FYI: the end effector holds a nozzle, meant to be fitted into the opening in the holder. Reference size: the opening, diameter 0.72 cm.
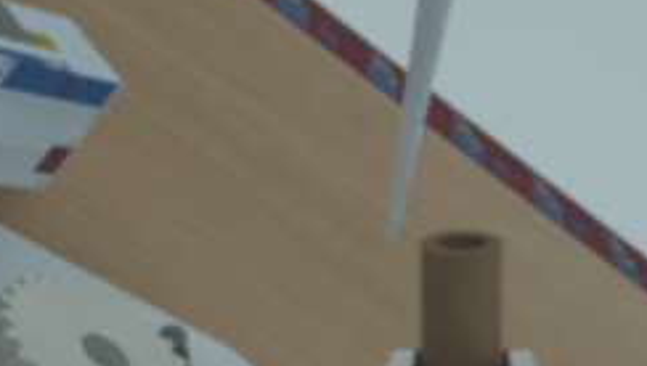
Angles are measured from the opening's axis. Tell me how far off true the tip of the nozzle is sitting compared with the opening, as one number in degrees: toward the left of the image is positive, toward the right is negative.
11°
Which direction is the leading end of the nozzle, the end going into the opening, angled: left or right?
left
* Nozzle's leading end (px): [390, 238]
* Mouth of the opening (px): [461, 242]
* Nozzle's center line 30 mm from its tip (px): [431, 17]
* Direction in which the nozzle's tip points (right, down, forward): [-0.19, 0.93, 0.30]
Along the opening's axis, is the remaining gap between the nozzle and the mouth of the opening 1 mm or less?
Yes
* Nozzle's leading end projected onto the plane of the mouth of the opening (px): [390, 240]
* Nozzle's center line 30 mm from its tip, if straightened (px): [386, 12]
